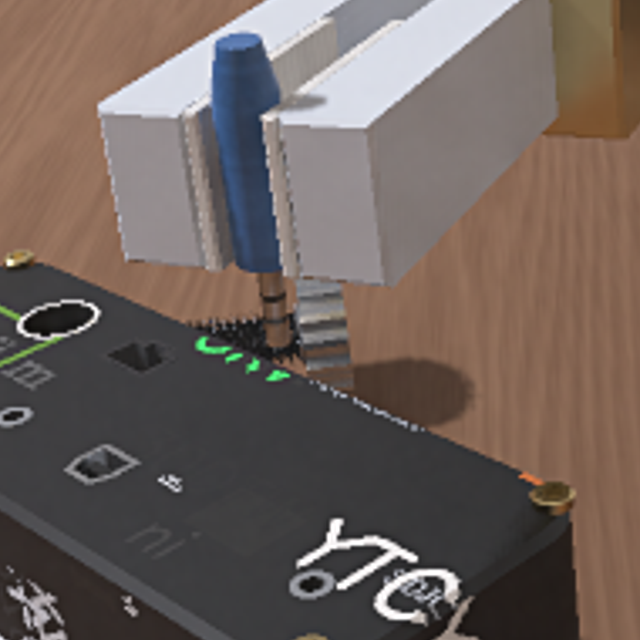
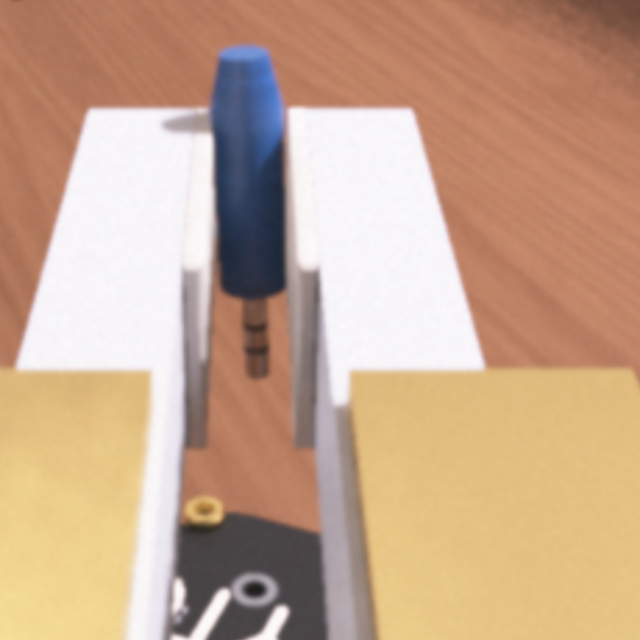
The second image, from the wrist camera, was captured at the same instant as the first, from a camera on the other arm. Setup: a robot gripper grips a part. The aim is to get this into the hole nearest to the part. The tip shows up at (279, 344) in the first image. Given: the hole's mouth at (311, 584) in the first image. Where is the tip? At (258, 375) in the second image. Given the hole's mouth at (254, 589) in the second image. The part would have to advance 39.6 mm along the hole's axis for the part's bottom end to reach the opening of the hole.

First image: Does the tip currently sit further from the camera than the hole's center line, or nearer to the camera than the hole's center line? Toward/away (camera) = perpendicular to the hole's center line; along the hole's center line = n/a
Further

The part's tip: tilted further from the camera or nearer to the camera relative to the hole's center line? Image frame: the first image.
Further

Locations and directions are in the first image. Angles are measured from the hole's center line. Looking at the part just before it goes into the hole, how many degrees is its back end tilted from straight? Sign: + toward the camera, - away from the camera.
+4°

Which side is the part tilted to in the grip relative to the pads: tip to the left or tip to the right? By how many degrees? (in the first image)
2° left

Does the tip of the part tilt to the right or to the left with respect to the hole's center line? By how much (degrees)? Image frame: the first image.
0°

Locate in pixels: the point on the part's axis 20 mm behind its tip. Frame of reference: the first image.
(262, 218)

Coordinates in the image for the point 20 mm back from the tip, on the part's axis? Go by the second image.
(252, 242)

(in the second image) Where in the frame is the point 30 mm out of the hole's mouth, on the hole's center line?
(254, 427)

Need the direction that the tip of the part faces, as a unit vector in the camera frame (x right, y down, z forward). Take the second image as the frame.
[0.04, 0.91, 0.40]

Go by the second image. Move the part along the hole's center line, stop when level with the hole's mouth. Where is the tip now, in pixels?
(257, 595)

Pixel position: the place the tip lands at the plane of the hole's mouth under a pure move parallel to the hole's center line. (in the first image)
(313, 579)

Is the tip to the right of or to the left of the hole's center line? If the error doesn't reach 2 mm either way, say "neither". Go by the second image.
neither
